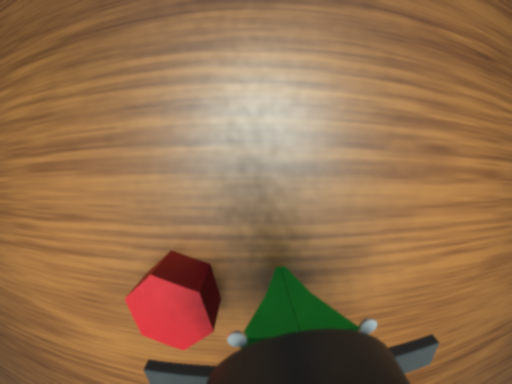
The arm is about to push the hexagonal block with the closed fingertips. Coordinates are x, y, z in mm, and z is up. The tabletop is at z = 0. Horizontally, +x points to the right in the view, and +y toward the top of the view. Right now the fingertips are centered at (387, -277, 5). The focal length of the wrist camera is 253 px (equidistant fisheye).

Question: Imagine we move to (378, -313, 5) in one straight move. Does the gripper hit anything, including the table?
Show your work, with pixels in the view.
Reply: Path of the gripper's tip: (280, 275) to (263, 326)
Height above the table: 5 mm to 5 mm
Nothing is in the way.
Answer: No.
